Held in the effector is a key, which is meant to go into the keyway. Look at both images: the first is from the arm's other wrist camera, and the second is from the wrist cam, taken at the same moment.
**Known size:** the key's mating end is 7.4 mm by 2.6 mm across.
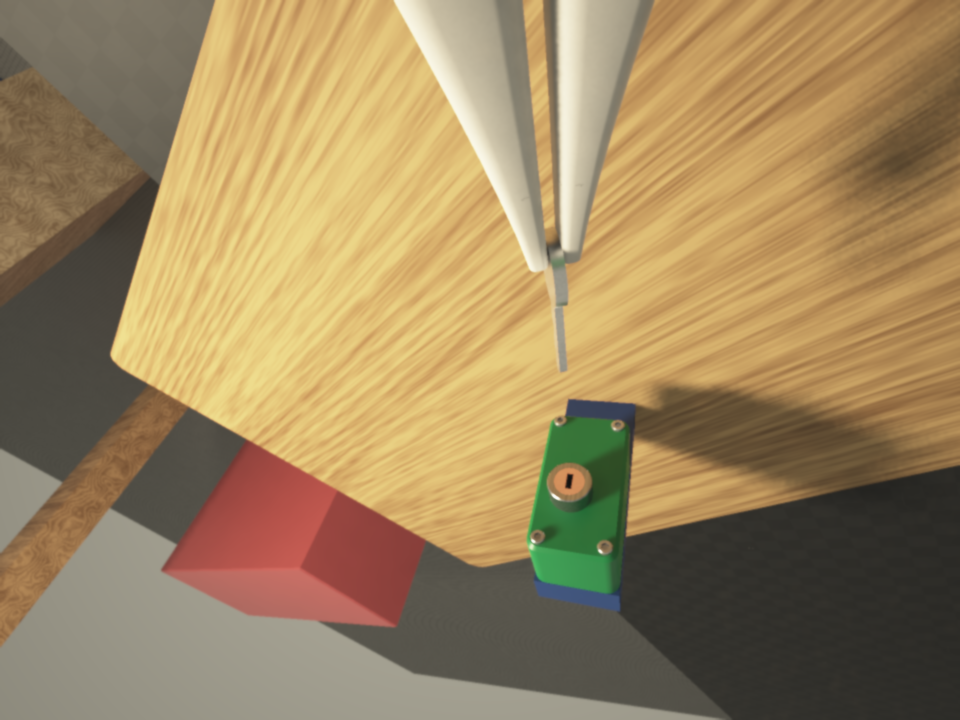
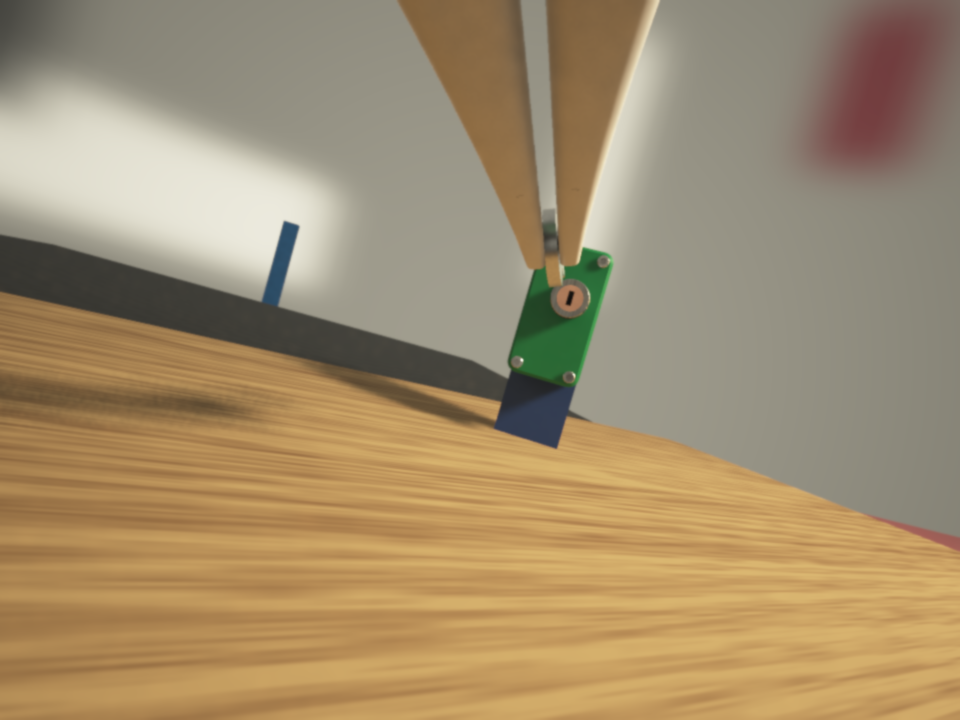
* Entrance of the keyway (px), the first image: (569, 481)
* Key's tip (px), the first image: (562, 369)
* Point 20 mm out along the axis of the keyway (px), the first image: (565, 456)
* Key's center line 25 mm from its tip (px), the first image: (557, 314)
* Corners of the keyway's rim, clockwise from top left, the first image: (567, 473), (573, 474), (571, 489), (564, 488)
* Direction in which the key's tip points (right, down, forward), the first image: [0.16, 0.70, 0.70]
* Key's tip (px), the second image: (560, 272)
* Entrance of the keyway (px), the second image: (570, 298)
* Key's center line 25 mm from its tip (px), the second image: (556, 259)
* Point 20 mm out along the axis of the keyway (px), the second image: (570, 293)
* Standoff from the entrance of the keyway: 73.8 mm
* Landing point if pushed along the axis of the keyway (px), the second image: (562, 296)
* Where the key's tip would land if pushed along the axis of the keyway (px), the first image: (577, 482)

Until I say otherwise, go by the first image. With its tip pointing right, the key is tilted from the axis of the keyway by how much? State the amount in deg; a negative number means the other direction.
-2.2

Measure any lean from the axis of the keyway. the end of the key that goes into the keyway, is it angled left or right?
left

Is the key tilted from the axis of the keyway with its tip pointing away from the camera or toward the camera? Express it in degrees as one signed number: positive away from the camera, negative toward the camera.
-0.5

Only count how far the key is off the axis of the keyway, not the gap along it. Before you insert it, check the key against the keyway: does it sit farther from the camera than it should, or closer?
Closer

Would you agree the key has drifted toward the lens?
Yes

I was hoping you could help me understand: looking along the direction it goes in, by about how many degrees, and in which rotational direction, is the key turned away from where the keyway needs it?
20.6° counterclockwise

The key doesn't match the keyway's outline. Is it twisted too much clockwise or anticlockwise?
anticlockwise

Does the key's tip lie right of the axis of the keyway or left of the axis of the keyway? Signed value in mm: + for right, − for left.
3.6
